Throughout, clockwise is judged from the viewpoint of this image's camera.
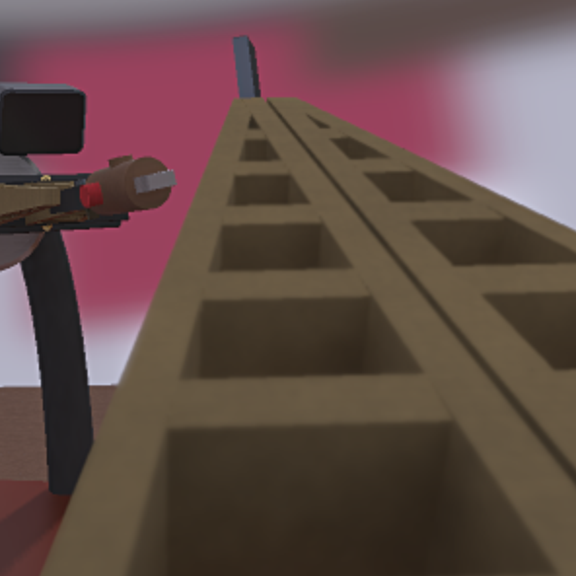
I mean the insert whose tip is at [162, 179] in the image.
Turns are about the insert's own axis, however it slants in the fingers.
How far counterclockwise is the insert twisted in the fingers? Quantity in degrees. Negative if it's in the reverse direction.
9
